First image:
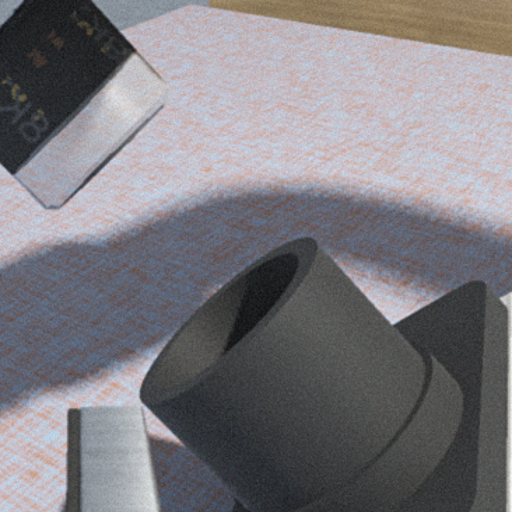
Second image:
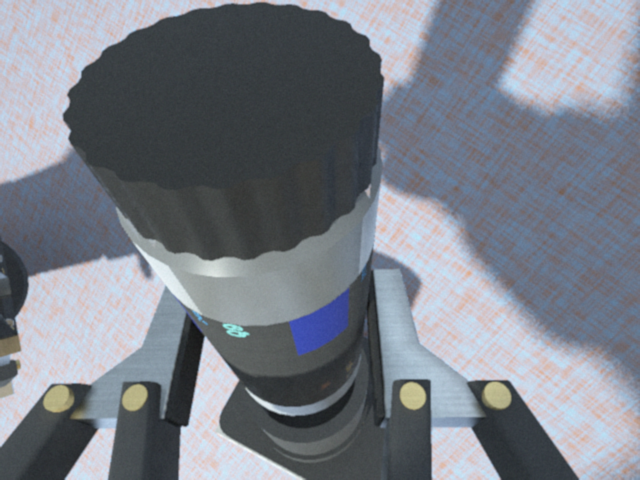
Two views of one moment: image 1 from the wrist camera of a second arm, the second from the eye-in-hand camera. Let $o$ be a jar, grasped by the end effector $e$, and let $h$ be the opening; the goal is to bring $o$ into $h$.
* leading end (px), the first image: (112, 155)
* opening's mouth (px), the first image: (224, 319)
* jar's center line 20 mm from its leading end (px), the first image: (49, 89)
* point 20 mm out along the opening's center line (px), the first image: (165, 257)
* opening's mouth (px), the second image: (304, 371)
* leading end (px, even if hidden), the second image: (299, 350)
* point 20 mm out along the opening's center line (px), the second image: (299, 355)
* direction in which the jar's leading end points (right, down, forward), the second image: [0.05, 0.58, 0.81]
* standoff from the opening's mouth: 44.9 mm
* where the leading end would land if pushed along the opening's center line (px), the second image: (309, 388)
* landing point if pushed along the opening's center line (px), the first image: (245, 297)
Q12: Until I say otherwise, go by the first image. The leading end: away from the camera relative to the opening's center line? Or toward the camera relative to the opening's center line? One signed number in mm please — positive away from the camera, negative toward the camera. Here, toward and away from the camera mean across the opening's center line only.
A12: +1.5
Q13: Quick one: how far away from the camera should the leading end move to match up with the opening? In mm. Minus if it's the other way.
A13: -1.5
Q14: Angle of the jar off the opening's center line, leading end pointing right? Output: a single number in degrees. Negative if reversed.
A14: 0
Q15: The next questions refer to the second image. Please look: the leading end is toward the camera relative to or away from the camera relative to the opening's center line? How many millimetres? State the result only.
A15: 7.3 mm toward
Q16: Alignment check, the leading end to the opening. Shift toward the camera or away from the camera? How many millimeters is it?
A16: 7.3 mm away
